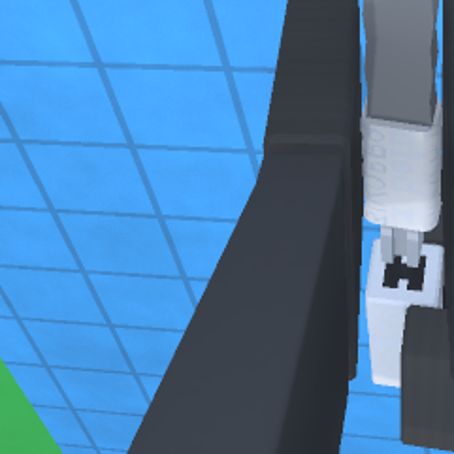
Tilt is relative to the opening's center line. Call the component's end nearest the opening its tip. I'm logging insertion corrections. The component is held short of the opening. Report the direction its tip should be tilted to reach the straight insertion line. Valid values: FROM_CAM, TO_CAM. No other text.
FROM_CAM

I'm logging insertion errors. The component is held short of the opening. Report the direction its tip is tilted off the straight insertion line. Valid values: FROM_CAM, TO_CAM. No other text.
TO_CAM

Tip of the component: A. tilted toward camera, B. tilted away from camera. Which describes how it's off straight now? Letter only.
A

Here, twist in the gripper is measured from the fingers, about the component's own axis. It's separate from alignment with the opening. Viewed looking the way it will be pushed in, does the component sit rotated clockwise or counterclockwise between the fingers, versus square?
clockwise

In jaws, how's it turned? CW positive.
+11°

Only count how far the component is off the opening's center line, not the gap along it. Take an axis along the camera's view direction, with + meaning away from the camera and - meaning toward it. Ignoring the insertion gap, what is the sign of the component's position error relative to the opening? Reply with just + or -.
-

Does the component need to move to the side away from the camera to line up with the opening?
Yes

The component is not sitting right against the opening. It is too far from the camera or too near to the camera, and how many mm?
Too near to the camera, by 1.6 mm.
